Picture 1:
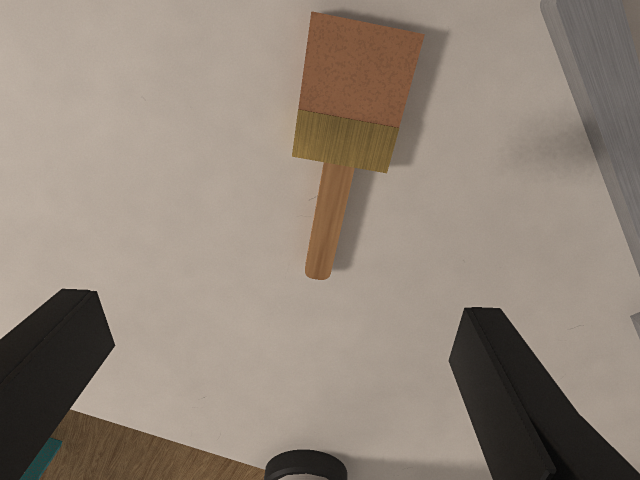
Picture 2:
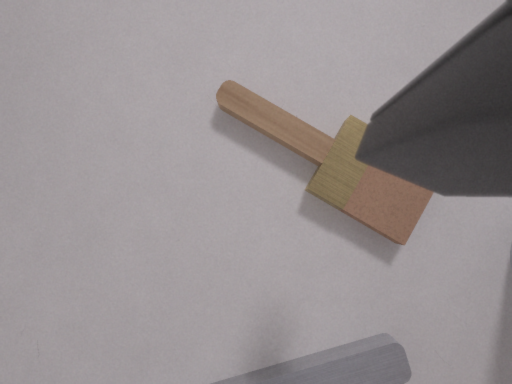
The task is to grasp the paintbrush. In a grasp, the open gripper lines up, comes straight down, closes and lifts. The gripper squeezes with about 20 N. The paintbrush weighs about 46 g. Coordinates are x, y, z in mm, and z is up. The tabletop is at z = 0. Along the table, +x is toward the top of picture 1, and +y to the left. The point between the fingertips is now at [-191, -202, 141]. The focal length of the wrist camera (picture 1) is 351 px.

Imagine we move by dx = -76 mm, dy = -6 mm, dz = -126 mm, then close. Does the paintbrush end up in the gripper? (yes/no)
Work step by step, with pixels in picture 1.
Open fingertips: [250, 279] and [386, 285]
Their height above the table: 15 mm
Way in: clear.
Between the pads: nothing. They close 3 mm short of it.
Answer: no
